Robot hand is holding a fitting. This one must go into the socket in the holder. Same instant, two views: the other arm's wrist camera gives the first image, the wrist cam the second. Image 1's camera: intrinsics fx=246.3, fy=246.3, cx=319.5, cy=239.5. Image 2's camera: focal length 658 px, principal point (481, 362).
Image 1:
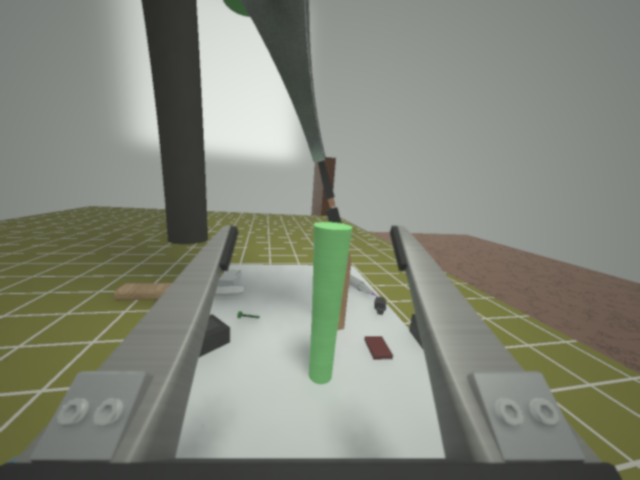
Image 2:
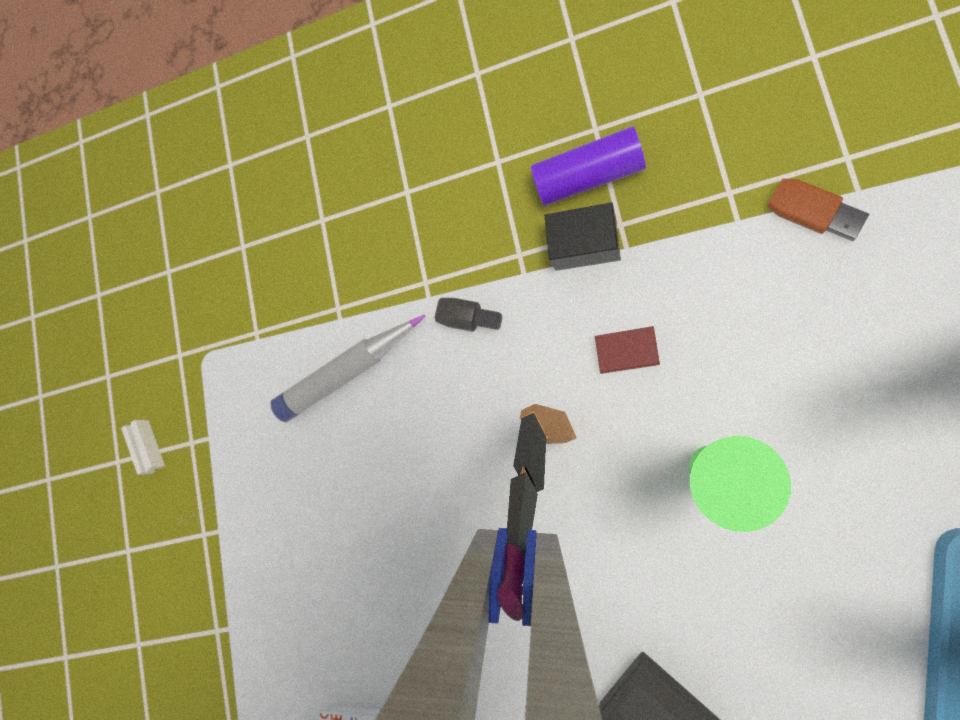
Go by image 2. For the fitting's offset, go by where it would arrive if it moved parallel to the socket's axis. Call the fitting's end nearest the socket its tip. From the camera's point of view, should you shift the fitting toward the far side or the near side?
The far side

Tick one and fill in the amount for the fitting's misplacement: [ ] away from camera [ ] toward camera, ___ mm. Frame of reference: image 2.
Toward camera, 1 mm

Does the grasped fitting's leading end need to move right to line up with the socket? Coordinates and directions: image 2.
yes

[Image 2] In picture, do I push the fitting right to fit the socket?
Yes
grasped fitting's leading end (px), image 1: (332, 206)
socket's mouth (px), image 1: (331, 209)
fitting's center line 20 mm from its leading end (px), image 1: (326, 184)
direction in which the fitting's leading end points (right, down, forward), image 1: [0.27, 0.90, 0.36]
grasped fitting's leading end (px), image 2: (525, 474)
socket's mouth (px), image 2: (528, 477)
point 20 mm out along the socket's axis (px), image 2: (525, 508)
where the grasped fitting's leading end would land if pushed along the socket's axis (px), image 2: (525, 472)
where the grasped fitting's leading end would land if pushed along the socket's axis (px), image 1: (333, 208)

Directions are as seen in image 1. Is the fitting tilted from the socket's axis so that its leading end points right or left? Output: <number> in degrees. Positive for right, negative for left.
0
